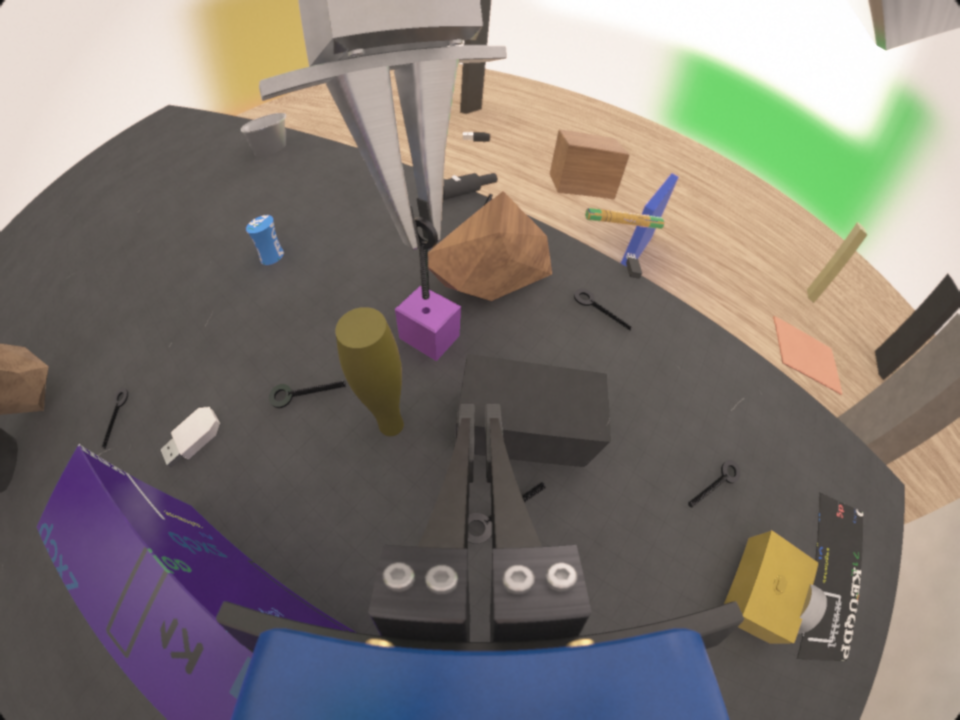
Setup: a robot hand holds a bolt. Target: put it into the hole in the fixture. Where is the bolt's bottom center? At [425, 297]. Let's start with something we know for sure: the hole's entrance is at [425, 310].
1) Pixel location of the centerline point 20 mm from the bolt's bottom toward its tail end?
[424, 266]

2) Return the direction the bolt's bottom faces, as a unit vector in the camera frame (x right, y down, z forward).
[-0.07, 0.56, 0.83]

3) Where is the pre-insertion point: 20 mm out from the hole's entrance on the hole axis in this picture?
[424, 282]

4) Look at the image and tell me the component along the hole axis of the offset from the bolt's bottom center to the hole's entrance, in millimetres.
15.3

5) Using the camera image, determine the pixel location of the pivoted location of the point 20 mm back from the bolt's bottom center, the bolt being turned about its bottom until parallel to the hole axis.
[424, 266]

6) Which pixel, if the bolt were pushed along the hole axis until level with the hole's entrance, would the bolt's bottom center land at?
[427, 318]

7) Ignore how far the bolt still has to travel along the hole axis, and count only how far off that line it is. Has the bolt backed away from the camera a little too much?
No

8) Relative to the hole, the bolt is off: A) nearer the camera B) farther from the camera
A

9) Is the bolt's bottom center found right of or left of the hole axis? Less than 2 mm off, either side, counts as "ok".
ok

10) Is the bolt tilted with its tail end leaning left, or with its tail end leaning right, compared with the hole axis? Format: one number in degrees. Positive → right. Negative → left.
0

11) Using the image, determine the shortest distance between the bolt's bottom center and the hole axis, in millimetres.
5.1
